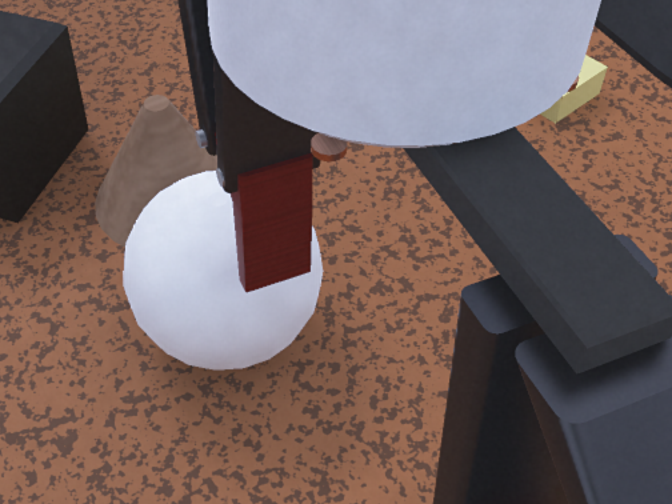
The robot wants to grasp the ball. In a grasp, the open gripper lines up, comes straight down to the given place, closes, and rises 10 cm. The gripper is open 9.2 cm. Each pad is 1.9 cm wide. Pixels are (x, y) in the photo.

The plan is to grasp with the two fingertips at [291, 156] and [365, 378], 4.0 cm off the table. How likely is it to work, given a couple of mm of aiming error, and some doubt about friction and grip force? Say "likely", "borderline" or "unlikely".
unlikely
